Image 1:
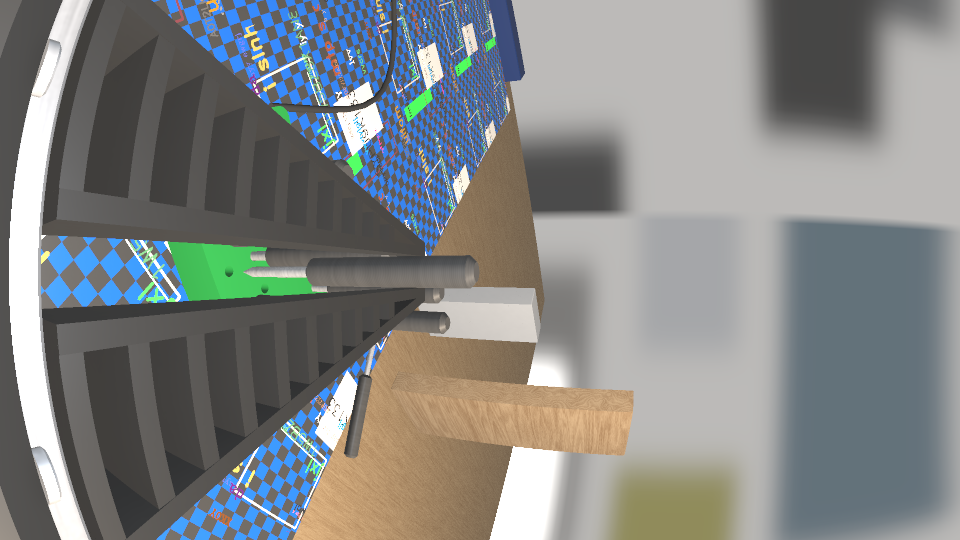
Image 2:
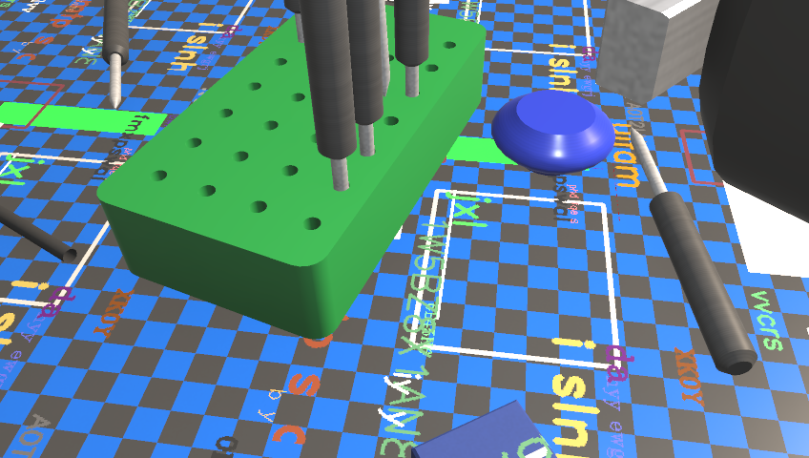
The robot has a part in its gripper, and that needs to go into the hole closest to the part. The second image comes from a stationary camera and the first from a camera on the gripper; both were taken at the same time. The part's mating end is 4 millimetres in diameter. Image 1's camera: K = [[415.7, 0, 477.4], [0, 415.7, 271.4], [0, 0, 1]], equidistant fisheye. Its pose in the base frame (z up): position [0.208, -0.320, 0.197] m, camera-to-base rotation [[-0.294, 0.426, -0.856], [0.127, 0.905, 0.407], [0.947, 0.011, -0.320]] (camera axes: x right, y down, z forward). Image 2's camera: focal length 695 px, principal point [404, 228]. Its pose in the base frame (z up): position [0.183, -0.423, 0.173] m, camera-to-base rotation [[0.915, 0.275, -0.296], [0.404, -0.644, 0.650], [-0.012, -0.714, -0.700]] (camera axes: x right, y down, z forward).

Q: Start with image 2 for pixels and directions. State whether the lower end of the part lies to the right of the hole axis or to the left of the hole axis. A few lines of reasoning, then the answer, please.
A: Tip at [384, 96], hole at [390, 120]
Gap along the axis ≈ 7.1 mm
Pushed straight in, it lands at [385, 116]
Its miss has a component of 5.1 px left
Scale that way ≈ 3.41 px/mm
Offset = 5.1 / 3.41 = 1.5 mm
Answer: Left

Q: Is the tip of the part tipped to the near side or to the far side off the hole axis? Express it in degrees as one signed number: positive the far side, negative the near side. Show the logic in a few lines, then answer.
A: If it were straight, the part would be seen about 56° from end-on
It's seen about 58° from end-on
Its back end leans 58 - 56 = 2° to the far side, so its tip points to the near side
Answer: -2

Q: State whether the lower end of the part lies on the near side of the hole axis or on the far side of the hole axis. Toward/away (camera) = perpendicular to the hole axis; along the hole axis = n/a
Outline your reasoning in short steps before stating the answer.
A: Image 2: tip at [384, 96], hole at [390, 120]
Image 1: tip at [244, 271], hole at [229, 271]
Let g be the gap along the axis, d the offset away from image 2's camera, and s the offset to the right in image 2
s ≈ -1.5 mm
In image 2 it looks 7.0 mm out along the axis: 0.81 g + 0.58 d = 7.0
In image 1 it looks 0.1 mm across the axis (down is positive): 0.62 d + 0.79 s = 0.1
Solving: g = 7.2 mm, d = 2.1 mm
Answer: Far side

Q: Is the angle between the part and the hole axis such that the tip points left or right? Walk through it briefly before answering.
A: Tip at [384, 96]
10 mm back along its center line: [382, 65]
If it were straight, that would be at [383, 65]
The difference has a component of 1.4 px left
At about 3.61 px/mm, that's 1.4 / 3.61 = 0.4 mm
Its back end leans asin(0.4 / 10) = 2° that way, so its tip points right
Answer: Right
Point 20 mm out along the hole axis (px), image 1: [259, 271]
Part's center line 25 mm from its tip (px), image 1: [287, 271]
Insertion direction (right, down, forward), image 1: [-0.95, -0.01, 0.32]
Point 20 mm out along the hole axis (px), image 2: [388, 60]
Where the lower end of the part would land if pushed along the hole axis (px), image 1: [233, 271]
